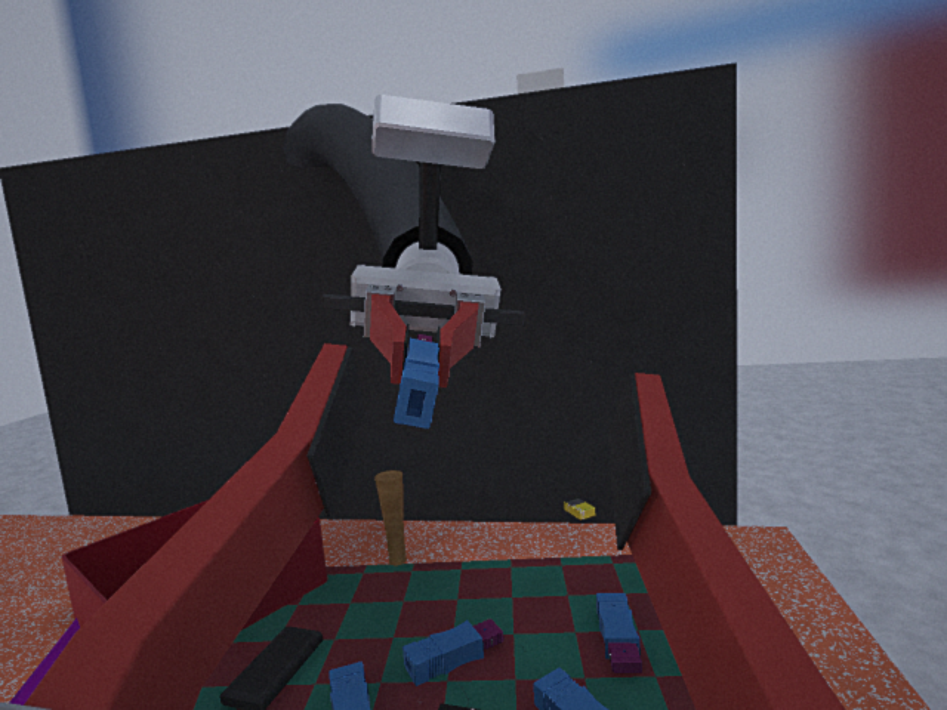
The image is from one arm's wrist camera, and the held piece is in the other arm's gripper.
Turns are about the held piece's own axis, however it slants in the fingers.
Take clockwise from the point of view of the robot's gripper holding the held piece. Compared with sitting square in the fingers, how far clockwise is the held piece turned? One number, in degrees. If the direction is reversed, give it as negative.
-6
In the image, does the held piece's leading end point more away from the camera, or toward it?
Toward
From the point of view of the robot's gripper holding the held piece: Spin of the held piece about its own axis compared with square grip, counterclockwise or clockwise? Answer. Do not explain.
Counterclockwise
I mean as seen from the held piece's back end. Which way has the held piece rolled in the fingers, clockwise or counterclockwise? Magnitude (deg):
Counterclockwise, 6 degrees
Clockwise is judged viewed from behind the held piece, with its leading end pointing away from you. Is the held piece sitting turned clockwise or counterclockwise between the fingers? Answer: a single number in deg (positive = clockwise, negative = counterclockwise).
-6
